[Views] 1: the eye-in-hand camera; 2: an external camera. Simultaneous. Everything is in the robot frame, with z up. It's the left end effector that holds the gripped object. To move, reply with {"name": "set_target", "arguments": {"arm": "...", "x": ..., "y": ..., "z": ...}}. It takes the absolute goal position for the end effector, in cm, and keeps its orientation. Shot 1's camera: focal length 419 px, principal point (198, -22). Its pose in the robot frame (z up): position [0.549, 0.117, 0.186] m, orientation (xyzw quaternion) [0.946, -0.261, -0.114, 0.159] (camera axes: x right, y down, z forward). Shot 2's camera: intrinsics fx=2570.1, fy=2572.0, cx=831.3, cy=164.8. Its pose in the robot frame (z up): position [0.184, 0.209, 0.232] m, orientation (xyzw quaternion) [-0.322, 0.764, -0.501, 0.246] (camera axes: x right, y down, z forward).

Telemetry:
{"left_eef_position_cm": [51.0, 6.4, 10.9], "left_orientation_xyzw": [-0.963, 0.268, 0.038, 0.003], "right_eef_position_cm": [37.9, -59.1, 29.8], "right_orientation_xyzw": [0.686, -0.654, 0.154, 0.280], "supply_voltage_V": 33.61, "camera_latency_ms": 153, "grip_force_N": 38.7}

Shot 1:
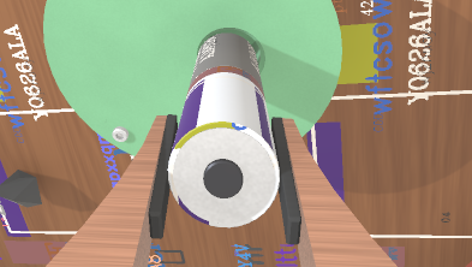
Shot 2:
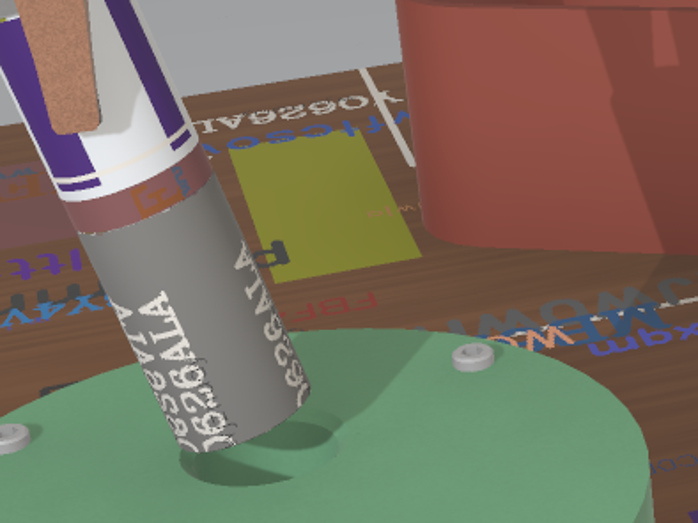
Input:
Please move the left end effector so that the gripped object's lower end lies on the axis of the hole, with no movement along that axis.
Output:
{"name": "set_target", "arguments": {"arm": "left", "x": 51.0, "y": 6.2, "z": 10.9}}

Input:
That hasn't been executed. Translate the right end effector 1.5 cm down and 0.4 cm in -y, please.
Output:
{"name": "set_target", "arguments": {"arm": "right", "x": 37.9, "y": -59.5, "z": 28.3}}
